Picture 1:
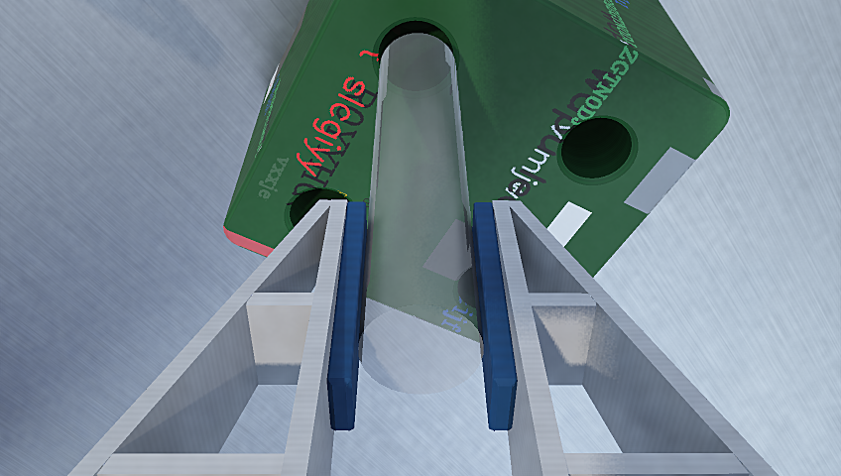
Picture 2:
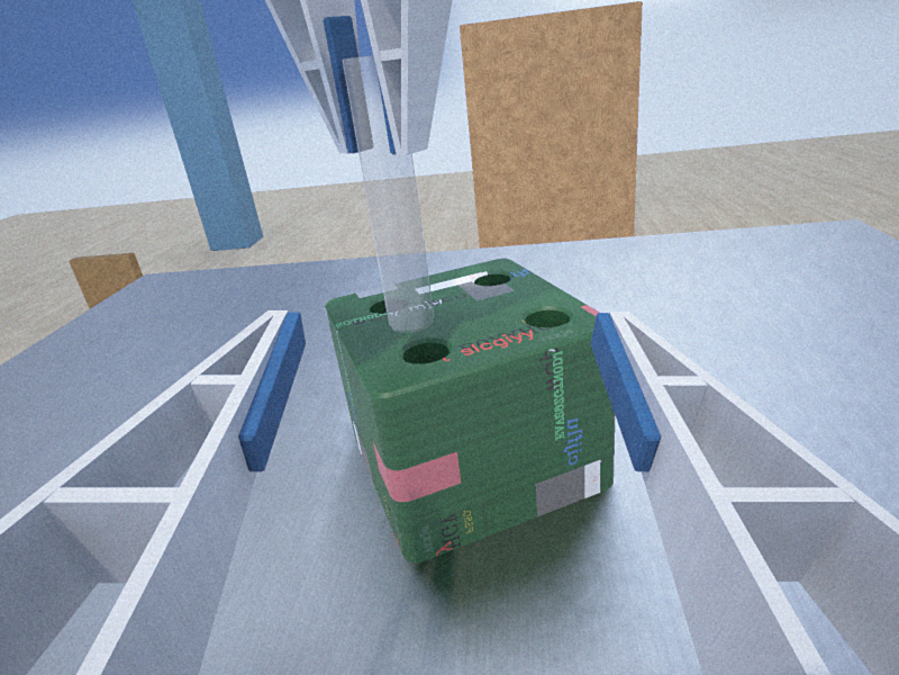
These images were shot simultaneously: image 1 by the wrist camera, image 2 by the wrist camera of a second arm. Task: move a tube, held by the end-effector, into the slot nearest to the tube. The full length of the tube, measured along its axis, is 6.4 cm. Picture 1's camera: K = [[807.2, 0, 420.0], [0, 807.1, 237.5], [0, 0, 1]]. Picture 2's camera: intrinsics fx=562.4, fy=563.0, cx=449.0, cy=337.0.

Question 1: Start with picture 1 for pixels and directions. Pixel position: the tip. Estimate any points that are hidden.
(417, 66)
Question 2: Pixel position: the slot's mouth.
(415, 59)
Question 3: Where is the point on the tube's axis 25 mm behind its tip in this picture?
(418, 146)
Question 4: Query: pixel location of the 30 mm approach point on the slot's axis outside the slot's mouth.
(416, 148)
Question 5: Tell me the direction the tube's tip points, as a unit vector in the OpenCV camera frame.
[-0.01, -0.60, 0.80]
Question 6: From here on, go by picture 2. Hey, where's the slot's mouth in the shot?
(425, 350)
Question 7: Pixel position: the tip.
(412, 323)
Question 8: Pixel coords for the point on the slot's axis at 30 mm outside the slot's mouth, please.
(410, 246)
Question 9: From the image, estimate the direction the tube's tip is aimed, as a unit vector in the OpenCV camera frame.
[0.11, 0.89, 0.45]
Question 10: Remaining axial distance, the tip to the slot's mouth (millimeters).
10 mm
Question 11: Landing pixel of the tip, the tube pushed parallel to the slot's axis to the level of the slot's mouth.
(417, 354)
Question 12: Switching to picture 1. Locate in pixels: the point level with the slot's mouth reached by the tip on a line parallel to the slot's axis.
(417, 42)
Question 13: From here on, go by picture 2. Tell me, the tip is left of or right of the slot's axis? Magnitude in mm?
2 mm left
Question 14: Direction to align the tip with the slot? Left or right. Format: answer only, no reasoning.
right
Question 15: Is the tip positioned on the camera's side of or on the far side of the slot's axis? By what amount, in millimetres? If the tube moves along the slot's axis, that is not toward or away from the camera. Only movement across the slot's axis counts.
2 mm to the camera's side
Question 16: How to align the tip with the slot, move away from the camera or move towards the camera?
away
